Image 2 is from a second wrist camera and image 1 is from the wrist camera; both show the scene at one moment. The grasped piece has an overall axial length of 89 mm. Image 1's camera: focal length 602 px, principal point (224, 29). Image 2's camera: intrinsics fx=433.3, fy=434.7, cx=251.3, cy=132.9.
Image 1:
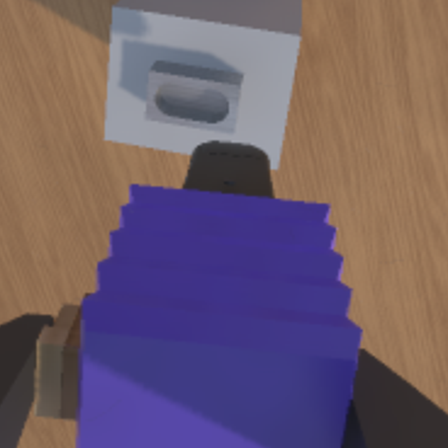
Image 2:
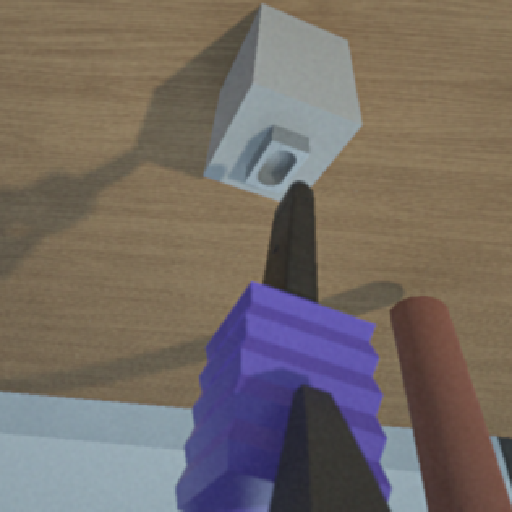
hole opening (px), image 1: (191, 103)
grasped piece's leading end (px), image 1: (230, 153)
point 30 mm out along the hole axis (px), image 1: (171, 150)
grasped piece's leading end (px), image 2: (294, 195)
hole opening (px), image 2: (276, 168)
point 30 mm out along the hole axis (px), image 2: (273, 228)
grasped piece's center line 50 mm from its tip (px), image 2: (284, 327)
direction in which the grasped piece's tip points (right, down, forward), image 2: [0.13, -0.59, 0.79]
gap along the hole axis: 25.3 mm
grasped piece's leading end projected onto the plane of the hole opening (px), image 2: (294, 146)
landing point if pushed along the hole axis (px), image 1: (240, 113)
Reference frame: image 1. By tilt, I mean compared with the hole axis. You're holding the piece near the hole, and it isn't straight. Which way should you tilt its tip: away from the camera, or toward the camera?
toward
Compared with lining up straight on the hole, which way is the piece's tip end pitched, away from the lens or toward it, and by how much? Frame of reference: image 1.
Away from the lens, 6°
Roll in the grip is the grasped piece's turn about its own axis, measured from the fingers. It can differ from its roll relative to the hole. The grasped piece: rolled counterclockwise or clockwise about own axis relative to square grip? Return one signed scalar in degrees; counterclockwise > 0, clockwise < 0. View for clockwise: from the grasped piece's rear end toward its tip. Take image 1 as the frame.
0
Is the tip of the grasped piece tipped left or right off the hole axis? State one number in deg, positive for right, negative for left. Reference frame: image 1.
-3
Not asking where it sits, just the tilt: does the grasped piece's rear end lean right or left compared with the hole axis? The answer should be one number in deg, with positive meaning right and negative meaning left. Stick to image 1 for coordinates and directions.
3
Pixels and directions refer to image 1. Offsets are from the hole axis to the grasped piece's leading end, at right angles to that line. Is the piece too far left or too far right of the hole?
right
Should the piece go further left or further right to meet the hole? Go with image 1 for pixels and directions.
left
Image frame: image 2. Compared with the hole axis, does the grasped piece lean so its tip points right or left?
right
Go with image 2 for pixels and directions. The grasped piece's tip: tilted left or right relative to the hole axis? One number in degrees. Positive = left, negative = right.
-3
